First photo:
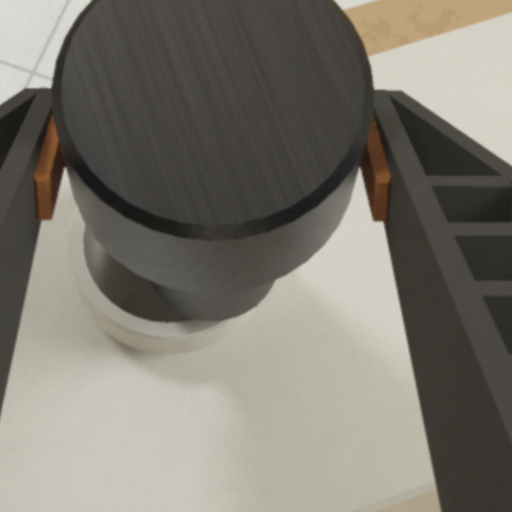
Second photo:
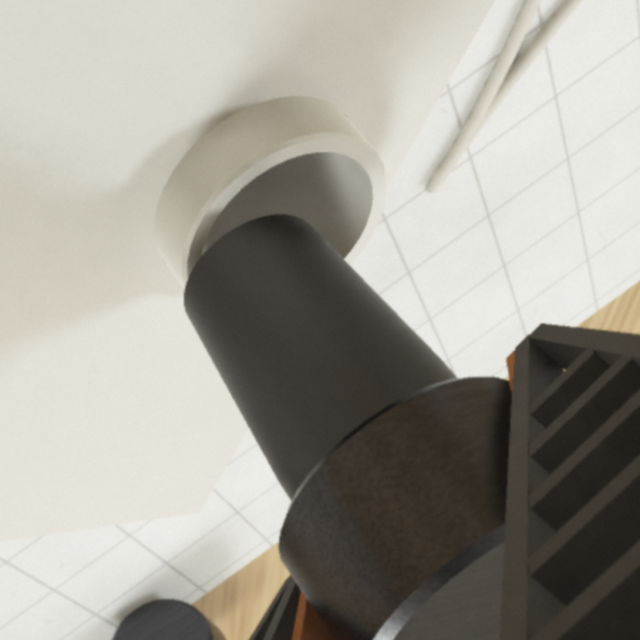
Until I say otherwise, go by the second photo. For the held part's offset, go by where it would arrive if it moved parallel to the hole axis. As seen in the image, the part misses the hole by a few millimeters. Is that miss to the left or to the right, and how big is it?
To the left, 6 mm

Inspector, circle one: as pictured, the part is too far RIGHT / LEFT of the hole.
Left

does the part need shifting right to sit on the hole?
yes
